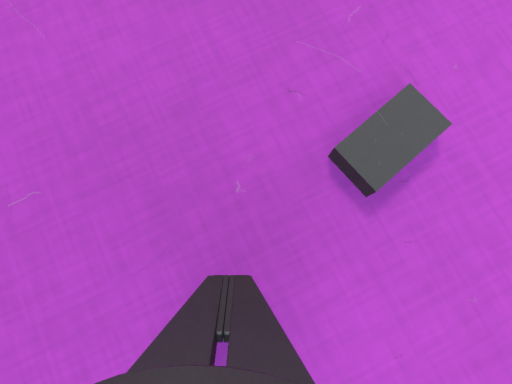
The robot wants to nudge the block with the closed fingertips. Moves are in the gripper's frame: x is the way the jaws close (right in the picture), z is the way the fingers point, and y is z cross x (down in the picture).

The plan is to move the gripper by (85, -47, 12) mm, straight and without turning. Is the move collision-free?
Yes.
